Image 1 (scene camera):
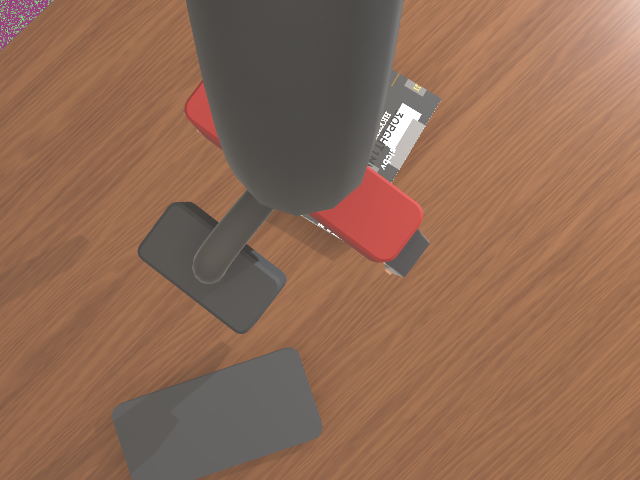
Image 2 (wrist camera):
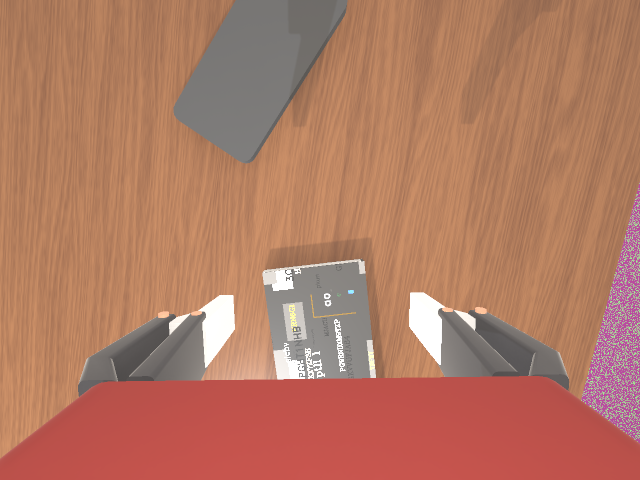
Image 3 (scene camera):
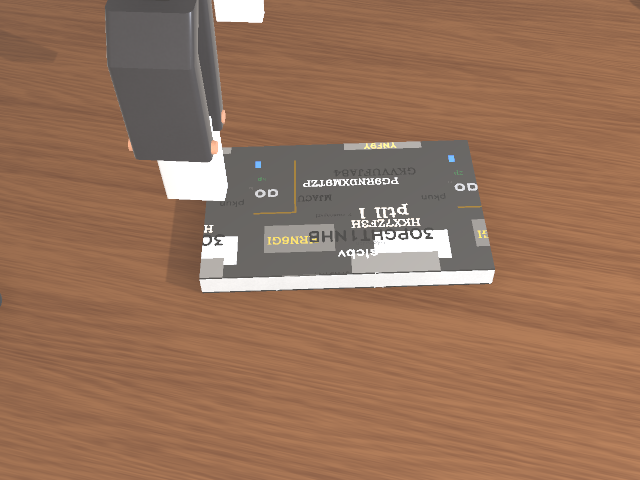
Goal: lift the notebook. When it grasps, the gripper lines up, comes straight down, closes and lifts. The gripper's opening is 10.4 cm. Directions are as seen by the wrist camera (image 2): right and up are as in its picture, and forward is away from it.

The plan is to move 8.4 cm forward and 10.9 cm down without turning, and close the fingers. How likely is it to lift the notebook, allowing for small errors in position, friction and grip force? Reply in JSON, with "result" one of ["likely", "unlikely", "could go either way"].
{"result": "could go either way"}
